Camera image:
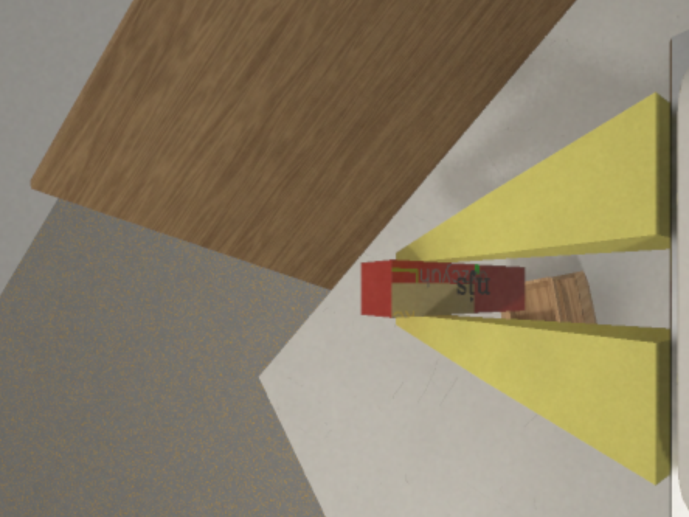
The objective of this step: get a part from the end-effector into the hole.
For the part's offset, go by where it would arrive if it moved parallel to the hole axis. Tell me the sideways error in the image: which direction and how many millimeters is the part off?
Left, 1.8 mm
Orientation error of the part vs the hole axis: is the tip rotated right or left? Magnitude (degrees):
Right, 22 degrees
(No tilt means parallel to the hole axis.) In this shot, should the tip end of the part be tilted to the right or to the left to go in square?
It should be tilted to the left.
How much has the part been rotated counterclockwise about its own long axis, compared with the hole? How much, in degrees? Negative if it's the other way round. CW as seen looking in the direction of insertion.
-14
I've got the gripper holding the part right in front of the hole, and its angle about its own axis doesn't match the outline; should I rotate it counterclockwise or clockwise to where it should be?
Rotate it 14° counterclockwise.
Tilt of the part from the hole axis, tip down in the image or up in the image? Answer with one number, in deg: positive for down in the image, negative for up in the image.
-9
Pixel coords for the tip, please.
(507, 288)
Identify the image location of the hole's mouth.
(530, 304)
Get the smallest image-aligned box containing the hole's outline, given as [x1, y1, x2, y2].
[506, 280, 556, 328]
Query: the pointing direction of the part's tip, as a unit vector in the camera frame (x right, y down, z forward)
[0.80, 0.00, 0.60]
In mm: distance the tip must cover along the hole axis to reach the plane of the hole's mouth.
Can't tell exactly at this size: roughly 33 to 60 mm. A closer look would help.
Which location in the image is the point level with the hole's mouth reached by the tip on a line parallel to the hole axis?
(527, 305)
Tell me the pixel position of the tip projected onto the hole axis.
(510, 288)
